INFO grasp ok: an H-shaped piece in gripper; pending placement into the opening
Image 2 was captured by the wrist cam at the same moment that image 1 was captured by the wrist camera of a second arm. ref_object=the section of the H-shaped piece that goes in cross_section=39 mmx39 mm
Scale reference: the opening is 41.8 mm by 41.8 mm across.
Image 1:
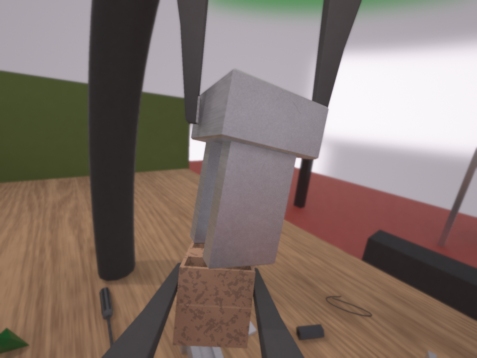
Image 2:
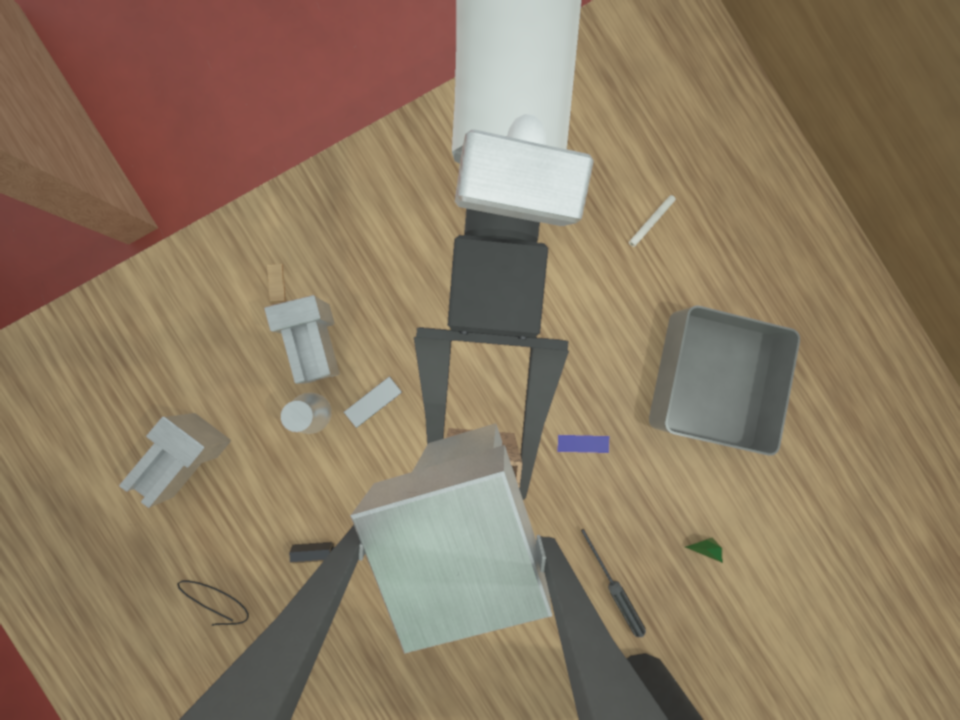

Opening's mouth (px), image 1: (219,253)
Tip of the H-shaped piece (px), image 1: (229,250)
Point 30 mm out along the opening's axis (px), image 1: (223,212)
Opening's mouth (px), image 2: (479,496)
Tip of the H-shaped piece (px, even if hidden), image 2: (473,465)
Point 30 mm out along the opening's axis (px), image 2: (479,524)
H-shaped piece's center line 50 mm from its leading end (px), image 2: (463,510)
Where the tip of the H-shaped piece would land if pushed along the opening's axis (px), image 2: (473,455)
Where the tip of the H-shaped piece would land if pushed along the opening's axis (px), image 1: (226,271)
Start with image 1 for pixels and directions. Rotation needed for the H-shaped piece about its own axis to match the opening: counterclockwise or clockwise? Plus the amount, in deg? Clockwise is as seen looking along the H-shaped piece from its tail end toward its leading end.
Clockwise, 23°
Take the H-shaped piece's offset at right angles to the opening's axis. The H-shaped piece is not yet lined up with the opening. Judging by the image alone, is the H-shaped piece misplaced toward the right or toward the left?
Toward the right
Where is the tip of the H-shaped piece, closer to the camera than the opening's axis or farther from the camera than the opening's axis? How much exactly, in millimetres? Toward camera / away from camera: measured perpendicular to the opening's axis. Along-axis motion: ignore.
Closer, 25 mm
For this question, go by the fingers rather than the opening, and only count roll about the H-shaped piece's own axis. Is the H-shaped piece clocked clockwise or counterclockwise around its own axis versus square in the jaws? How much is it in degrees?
Counterclockwise, 23°
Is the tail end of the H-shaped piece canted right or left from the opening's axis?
Right
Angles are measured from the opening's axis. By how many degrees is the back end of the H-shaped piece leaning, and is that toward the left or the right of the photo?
5°, toward the right.
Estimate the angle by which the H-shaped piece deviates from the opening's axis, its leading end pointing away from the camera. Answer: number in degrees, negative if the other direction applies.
1
